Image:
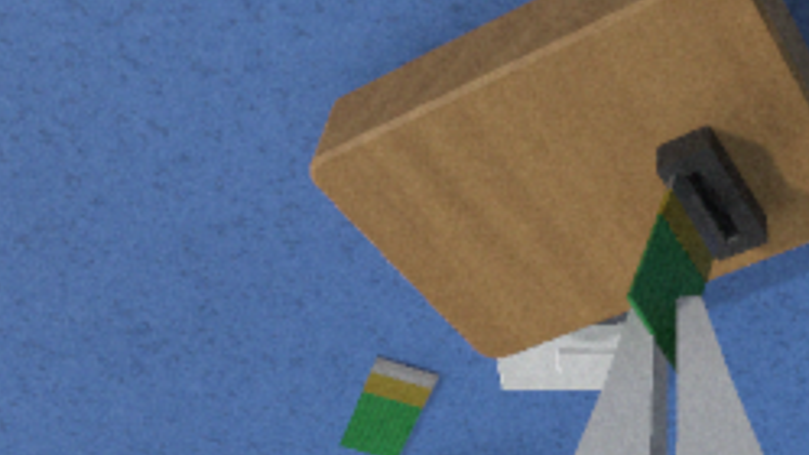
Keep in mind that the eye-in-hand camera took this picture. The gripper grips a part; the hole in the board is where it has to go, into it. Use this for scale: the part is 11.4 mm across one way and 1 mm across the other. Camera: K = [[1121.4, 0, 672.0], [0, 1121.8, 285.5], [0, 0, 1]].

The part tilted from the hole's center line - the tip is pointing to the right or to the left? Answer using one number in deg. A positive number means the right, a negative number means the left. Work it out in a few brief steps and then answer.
Tip at x=695, y=209
20 mm back along its center line: x=667, y=294
If it were straight, that would be at x=697, y=318
The difference has a component of 28.8 px to the left
At about 8.43 px/mm, that's 28.8 / 8.43 = 3.4 mm
Its tail end leans asin(3.4 / 20) = 10° that way, so its tip points to the right
So: 10

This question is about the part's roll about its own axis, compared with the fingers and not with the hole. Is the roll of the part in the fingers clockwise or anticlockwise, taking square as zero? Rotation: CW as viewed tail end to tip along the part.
Anticlockwise

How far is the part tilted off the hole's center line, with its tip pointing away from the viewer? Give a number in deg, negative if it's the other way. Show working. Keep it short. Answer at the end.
Tip at x=695, y=209
20 mm back along its center line: x=667, y=294
If it were straight, that would be at x=697, y=318
The difference has a component of 21.0 px toward the viewer
At about 5.96 px/mm, that's 21.0 / 5.96 = 3.5 mm
Its tail end leans asin(3.5 / 20) = 10° that way, so its tip points away from the viewer
So: 10

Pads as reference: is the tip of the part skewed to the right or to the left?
Right

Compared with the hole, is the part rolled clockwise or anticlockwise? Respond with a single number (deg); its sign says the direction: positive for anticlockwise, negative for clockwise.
3
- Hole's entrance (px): x=714, y=207
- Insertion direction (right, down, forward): [0.00, -0.70, 0.72]
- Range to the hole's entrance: 15.0 cm
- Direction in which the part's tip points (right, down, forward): [0.18, -0.55, 0.81]
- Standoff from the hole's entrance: 1.5 mm
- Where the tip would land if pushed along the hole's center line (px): x=694, y=202
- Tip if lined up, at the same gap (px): x=714, y=214
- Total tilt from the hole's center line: 14°
